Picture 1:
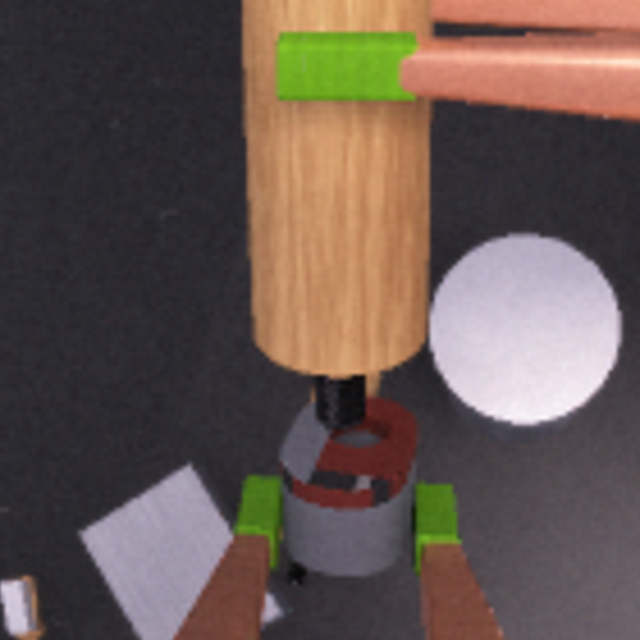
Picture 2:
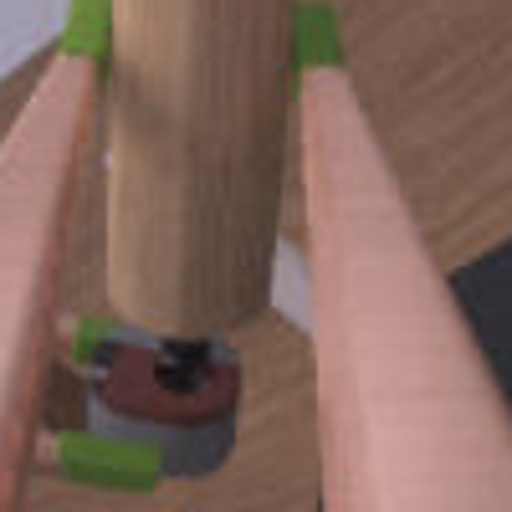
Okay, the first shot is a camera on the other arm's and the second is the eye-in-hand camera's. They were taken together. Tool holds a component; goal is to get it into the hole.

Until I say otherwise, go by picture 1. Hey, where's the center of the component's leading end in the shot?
[340, 415]
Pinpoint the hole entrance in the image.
[357, 427]
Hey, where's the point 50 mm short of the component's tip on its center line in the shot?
[337, 109]
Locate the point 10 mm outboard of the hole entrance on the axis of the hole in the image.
[357, 374]
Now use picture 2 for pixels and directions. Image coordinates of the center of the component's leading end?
[185, 352]
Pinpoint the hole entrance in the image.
[184, 372]
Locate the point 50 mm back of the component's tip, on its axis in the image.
[198, 108]
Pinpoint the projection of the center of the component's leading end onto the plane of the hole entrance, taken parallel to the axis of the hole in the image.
[185, 361]
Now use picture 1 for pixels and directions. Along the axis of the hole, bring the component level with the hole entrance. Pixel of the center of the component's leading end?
[341, 427]
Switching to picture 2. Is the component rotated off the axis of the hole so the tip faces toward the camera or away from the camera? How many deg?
0°
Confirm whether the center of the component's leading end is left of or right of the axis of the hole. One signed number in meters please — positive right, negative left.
0.0001
